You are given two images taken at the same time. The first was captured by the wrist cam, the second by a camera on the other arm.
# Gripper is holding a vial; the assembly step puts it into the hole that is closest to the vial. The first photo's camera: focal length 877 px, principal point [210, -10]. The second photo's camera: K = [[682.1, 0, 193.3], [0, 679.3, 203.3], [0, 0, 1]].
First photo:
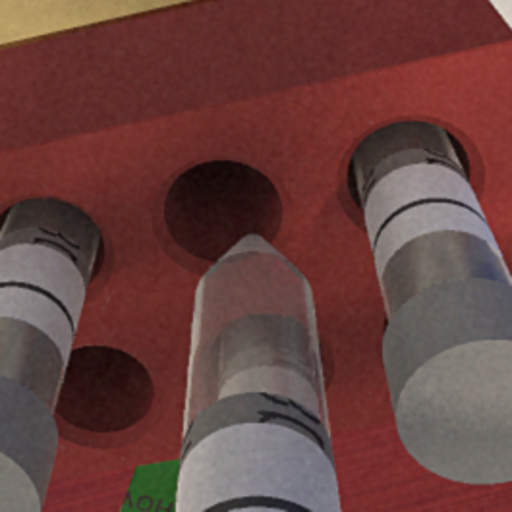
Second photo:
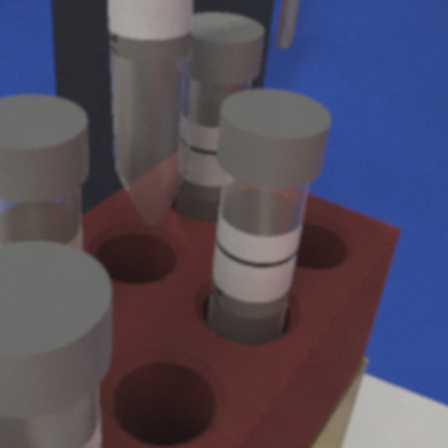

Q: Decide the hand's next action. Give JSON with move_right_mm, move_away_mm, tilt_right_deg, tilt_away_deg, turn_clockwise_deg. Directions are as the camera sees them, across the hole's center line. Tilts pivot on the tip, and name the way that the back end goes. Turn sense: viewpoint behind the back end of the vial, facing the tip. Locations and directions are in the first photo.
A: {"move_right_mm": -5.1, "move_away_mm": 0.0, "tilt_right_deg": 0, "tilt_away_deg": 4, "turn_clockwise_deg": 0}
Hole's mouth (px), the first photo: [222, 219]
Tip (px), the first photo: [252, 246]
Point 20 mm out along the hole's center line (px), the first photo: [219, 294]
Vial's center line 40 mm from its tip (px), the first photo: [256, 426]
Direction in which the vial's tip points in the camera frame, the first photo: [0.04, -0.26, 0.96]
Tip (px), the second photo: [153, 220]
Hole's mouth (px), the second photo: [136, 251]
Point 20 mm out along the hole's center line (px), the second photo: [137, 185]
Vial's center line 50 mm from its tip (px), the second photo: [150, 23]
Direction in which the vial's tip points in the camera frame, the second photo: [-0.02, 0.85, 0.52]
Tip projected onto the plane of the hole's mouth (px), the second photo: [152, 244]
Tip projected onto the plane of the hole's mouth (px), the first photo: [252, 219]
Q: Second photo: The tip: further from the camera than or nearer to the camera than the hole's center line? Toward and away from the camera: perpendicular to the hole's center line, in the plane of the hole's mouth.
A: Further
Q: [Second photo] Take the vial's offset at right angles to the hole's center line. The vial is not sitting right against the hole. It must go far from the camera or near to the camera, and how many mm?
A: Near to the camera, by 3.2 mm.
